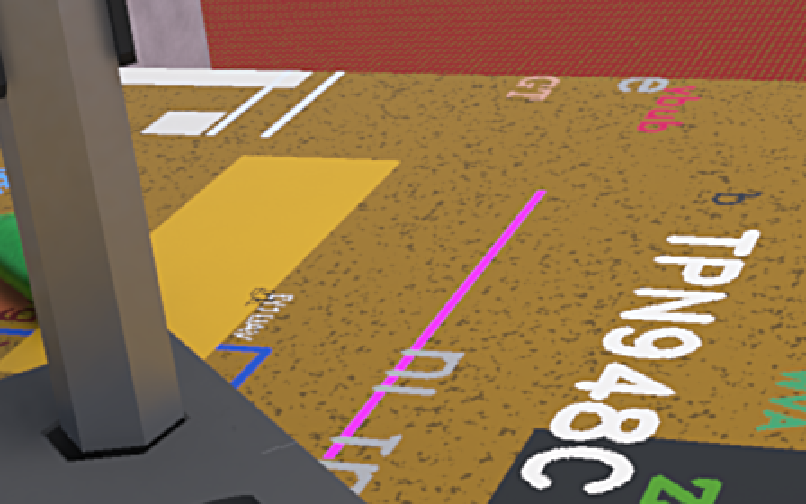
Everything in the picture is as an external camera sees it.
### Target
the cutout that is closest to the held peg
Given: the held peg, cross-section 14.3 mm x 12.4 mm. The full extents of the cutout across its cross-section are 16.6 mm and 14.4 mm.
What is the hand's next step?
Move the held peg 0.9 mm to the left. Then guide it straight in.
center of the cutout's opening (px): (115, 425)
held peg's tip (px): (122, 421)
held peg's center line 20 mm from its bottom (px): (90, 265)
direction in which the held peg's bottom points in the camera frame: [0.09, 0.91, 0.41]

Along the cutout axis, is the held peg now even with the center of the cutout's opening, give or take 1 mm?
yes
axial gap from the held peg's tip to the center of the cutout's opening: 0.2 mm
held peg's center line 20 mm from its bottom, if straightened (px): (90, 264)
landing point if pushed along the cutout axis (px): (122, 423)
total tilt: 0.1°
